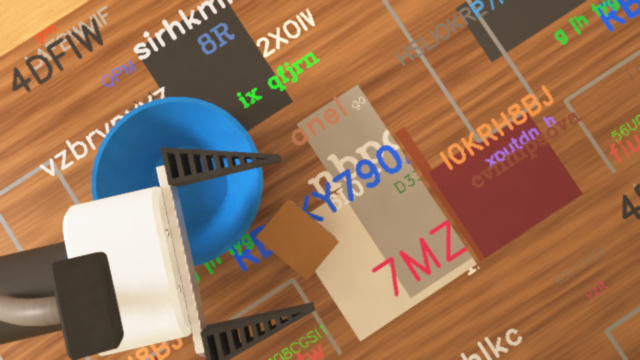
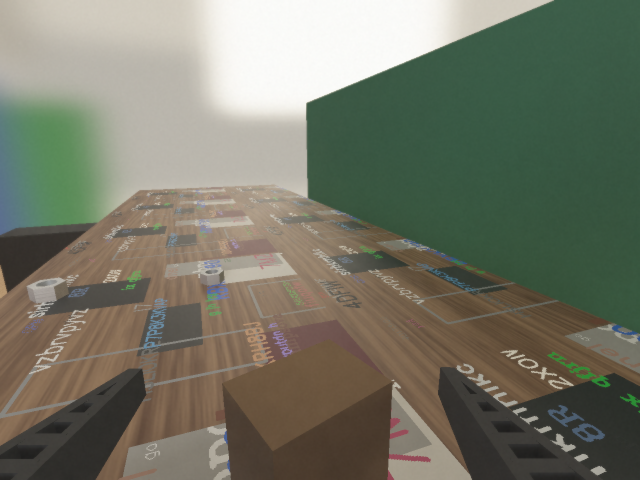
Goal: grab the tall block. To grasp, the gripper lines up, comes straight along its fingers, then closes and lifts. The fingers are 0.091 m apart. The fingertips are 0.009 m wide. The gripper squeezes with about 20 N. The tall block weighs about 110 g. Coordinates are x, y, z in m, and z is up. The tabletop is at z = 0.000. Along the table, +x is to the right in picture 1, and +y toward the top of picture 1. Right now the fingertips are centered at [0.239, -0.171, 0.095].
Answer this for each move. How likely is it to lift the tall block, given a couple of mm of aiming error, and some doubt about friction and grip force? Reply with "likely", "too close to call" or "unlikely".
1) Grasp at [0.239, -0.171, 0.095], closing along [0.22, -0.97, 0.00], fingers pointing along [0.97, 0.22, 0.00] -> too close to call
